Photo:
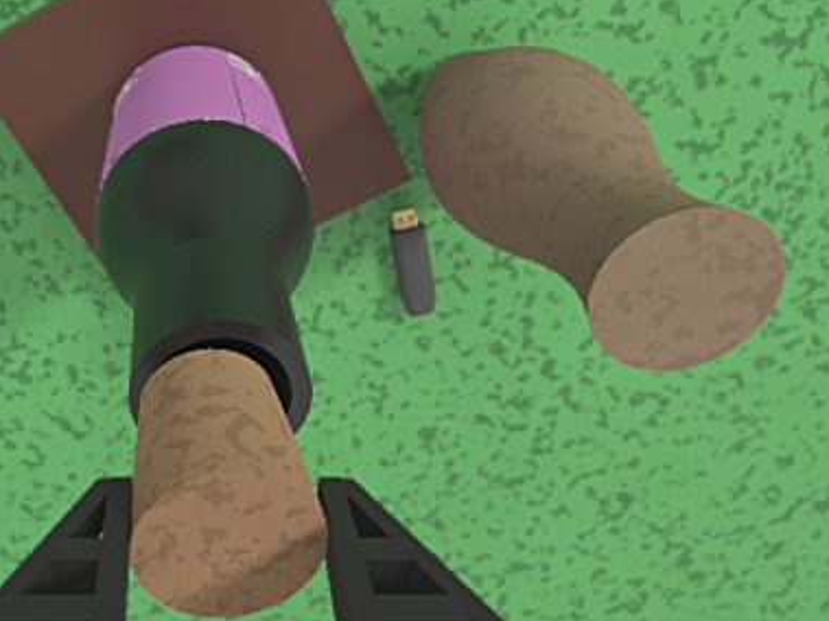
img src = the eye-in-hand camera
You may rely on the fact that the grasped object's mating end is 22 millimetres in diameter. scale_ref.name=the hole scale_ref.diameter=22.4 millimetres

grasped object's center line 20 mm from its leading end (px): (224, 515)
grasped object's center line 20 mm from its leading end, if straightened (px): (215, 516)
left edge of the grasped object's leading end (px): (140, 413)
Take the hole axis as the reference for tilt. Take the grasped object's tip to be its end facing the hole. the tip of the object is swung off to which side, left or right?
left
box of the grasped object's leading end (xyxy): [140, 349, 274, 457]
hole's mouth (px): (220, 397)
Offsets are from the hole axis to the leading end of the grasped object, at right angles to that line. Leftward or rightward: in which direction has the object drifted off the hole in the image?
Leftward
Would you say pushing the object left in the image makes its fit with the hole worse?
Yes
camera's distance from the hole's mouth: 12.8 cm
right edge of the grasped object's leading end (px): (274, 397)
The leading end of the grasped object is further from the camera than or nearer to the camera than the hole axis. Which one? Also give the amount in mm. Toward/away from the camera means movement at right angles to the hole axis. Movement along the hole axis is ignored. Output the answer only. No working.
nearer, 5 mm
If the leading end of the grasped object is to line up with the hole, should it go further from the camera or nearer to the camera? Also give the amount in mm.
further, 5 mm
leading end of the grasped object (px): (207, 405)
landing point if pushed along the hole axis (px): (205, 373)
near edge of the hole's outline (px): (215, 338)
